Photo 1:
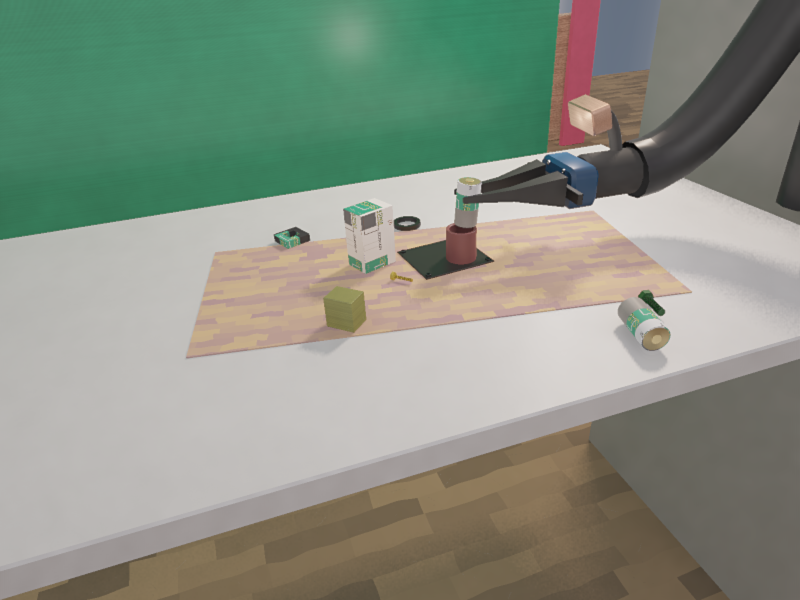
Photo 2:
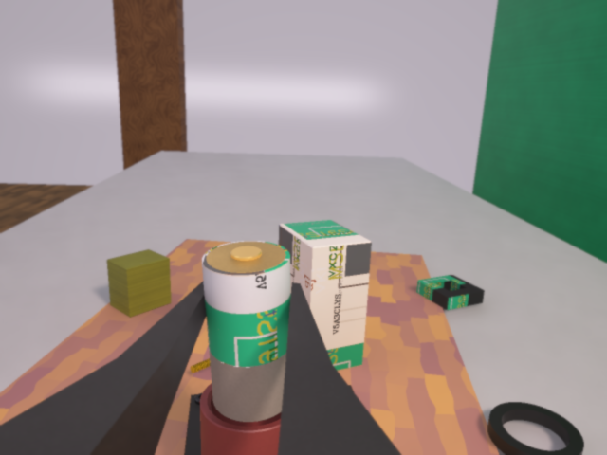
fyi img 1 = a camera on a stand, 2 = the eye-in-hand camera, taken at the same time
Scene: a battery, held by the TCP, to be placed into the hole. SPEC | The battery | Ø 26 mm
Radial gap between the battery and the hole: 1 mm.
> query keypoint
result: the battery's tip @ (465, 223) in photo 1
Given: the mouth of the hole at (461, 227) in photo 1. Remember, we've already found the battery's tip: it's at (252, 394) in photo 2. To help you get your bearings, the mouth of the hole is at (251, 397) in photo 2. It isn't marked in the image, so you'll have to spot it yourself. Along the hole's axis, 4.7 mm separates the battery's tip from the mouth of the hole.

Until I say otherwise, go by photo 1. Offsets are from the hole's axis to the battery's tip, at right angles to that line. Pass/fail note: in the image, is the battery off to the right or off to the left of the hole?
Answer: Off to the right
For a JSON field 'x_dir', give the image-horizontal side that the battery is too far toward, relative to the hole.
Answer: right
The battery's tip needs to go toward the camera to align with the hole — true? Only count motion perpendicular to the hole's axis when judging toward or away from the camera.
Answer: Yes
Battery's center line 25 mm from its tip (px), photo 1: (467, 202)
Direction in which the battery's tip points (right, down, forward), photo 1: [-0.03, 0.85, 0.53]
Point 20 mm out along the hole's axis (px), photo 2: (252, 345)
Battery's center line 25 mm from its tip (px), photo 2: (249, 328)
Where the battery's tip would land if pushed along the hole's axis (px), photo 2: (252, 406)
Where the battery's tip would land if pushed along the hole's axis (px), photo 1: (465, 226)
